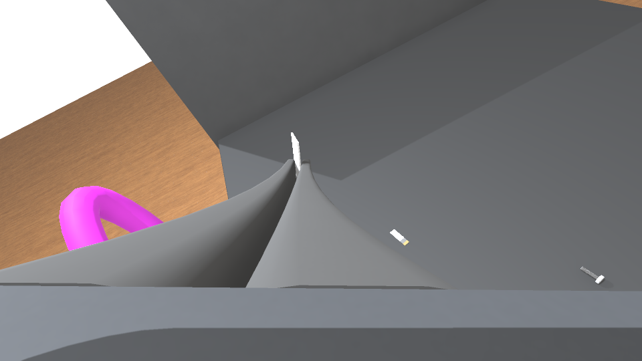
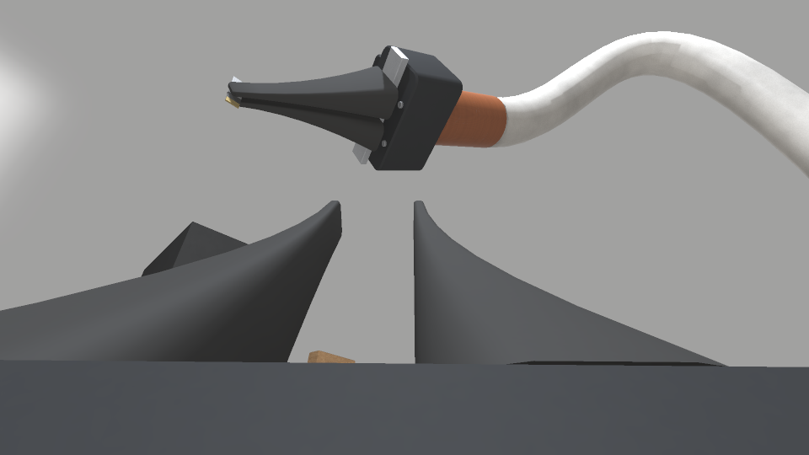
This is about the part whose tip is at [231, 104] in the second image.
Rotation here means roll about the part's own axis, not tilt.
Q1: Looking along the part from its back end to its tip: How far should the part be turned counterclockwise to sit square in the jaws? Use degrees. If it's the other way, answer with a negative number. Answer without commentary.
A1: -21.6
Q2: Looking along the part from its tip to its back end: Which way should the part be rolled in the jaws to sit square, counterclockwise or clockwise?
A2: counterclockwise
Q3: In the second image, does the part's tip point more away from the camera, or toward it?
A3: toward
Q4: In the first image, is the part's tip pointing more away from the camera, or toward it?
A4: away
